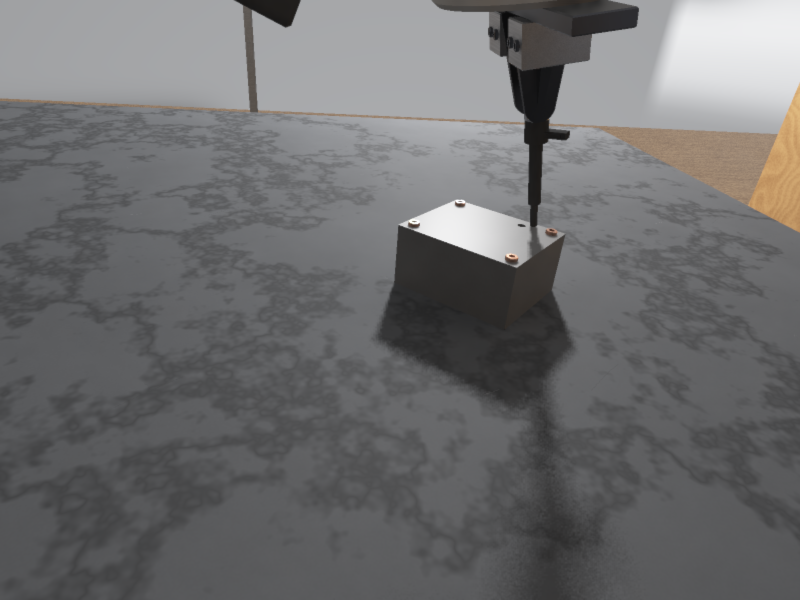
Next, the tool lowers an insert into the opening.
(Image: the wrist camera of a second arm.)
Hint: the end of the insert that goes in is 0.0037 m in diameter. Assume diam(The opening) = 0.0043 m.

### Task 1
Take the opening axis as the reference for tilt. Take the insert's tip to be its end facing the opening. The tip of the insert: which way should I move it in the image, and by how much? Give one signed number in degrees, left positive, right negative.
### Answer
9°
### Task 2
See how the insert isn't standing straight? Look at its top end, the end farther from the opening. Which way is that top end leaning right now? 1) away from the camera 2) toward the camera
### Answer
2
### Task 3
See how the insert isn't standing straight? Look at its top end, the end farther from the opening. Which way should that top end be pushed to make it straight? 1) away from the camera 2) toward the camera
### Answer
1
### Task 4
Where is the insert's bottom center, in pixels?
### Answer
(533, 225)
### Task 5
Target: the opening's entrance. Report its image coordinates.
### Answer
(521, 225)
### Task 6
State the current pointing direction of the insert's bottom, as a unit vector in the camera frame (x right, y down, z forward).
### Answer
[0.11, 0.81, 0.57]
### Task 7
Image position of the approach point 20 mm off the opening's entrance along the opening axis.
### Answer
(529, 187)
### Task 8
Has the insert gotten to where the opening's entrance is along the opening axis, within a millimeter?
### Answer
Yes
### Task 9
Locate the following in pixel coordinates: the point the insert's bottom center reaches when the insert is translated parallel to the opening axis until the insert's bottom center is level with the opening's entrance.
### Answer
(533, 226)
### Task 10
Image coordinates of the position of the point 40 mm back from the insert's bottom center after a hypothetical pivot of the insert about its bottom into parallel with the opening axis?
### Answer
(550, 146)
